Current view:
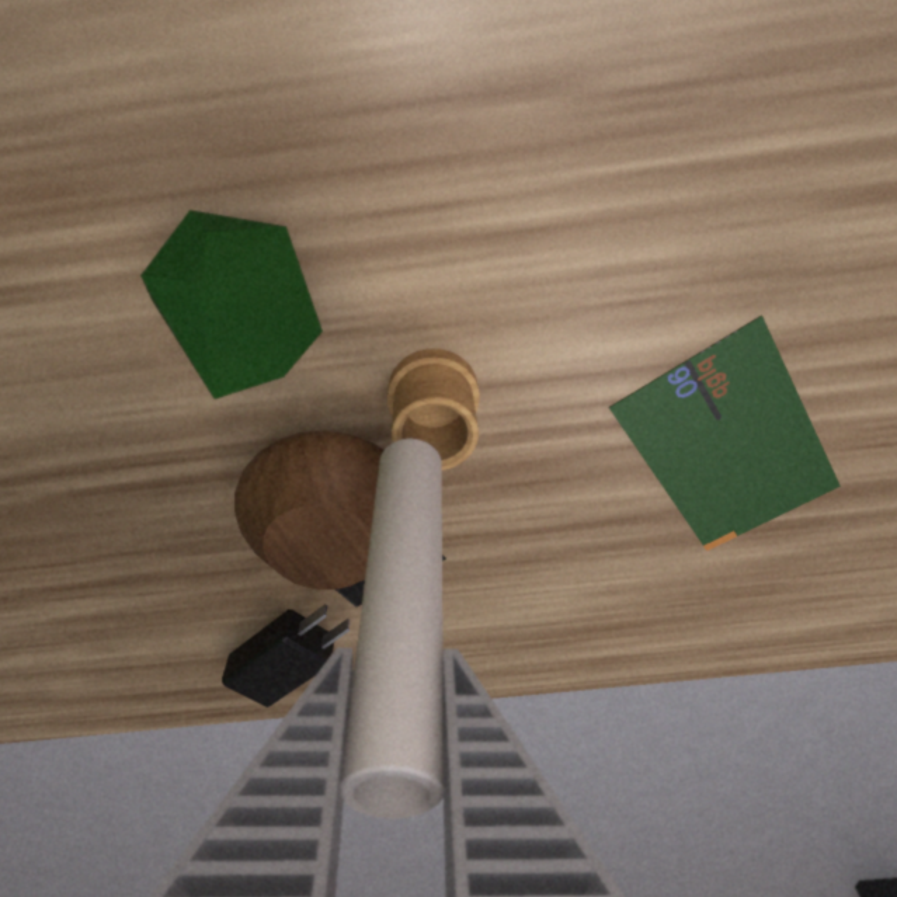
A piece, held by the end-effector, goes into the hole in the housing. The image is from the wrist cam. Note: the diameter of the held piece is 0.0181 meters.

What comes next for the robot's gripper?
Shift the piece 7 mm right and 5 mm closer to the camera. Then guide it straight in.
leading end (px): (410, 464)
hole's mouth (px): (435, 436)
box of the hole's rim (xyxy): [401, 407, 468, 463]
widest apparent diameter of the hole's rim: 67 px
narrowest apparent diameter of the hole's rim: 56 px
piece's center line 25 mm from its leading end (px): (407, 520)
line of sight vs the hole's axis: 33 deg
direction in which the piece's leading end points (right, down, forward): [0.00, -0.62, 0.79]
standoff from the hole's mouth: 8 mm
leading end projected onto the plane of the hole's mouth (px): (410, 450)
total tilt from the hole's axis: 2 deg
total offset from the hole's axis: 9 mm
